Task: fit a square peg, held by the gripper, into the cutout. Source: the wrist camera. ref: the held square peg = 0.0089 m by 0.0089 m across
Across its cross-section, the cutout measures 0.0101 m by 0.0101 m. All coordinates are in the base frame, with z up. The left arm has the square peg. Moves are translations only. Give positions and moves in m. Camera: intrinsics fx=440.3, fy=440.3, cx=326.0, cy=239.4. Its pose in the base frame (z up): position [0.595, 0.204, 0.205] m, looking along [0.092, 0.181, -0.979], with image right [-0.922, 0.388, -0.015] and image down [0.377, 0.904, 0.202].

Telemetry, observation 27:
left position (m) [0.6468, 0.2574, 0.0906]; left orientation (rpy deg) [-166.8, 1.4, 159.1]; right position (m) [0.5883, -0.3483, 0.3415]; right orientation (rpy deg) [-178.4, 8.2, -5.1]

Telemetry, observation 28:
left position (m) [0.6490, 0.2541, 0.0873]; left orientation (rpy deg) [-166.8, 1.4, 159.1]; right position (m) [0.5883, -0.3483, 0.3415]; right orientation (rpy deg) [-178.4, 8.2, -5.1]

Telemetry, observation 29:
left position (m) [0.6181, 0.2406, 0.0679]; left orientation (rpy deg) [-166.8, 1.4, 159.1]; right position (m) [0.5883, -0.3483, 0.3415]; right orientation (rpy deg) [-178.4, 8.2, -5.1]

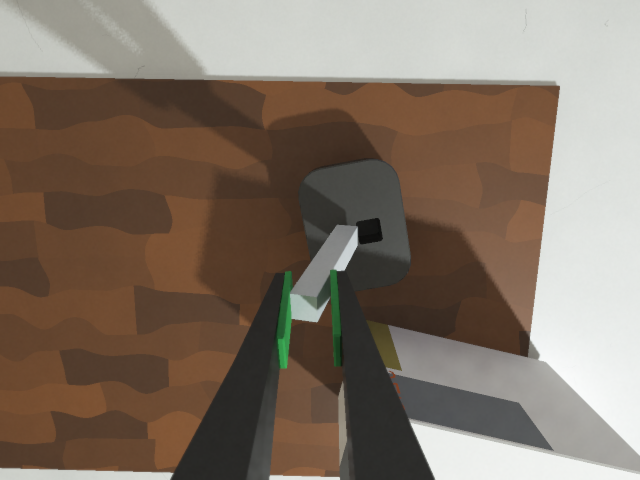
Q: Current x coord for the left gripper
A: 0.6181 m

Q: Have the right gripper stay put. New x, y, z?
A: [0.5883, -0.3483, 0.3415]

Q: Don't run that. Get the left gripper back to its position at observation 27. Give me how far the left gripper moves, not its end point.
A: [0.0287, 0.0168, 0.0227]

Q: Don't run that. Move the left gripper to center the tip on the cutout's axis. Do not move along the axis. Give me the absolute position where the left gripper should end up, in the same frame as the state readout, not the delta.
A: [0.6090, 0.2434, 0.0679]
